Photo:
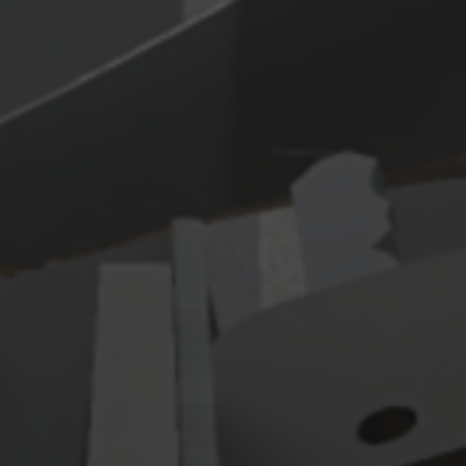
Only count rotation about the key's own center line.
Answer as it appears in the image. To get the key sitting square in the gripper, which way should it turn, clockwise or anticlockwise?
clockwise
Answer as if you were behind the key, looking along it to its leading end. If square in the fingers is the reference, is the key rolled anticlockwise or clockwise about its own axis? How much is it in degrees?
19° anticlockwise
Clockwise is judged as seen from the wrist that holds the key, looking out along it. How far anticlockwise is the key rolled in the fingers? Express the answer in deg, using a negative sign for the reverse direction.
19
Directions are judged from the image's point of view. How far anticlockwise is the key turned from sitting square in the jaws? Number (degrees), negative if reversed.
19
